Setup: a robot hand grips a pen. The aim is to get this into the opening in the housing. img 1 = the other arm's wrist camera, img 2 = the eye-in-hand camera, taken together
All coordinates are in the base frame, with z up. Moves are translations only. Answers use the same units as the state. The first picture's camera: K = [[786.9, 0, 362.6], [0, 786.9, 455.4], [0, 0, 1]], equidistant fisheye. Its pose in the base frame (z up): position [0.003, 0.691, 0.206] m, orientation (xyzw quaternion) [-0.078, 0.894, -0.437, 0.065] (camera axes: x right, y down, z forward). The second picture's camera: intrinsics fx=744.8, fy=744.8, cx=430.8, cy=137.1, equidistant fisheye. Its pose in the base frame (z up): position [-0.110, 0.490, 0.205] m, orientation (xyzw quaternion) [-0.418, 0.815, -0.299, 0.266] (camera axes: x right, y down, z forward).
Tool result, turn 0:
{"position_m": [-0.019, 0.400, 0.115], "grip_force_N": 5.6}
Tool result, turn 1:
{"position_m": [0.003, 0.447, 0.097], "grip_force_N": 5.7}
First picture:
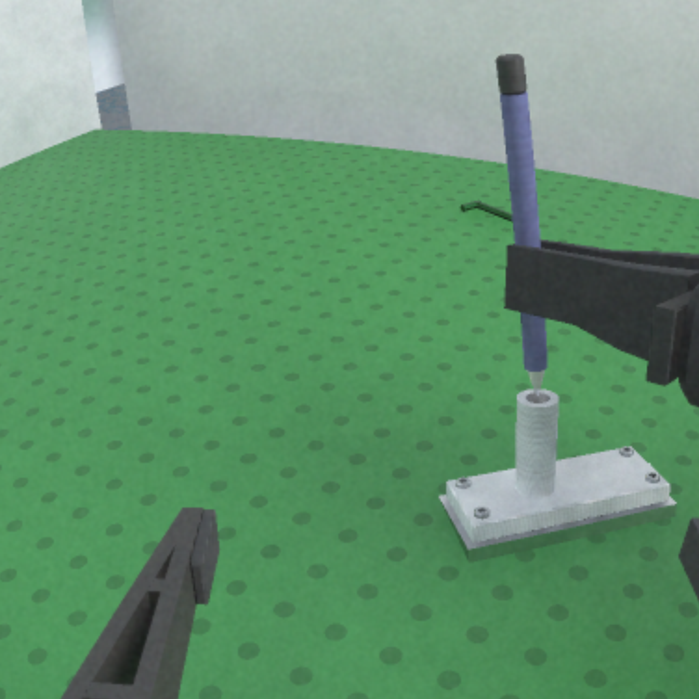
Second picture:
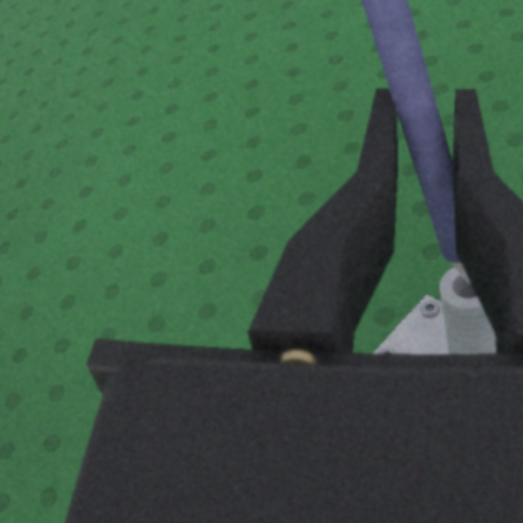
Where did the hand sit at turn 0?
[-0.019, 0.400, 0.115]
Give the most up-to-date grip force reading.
5.7 N
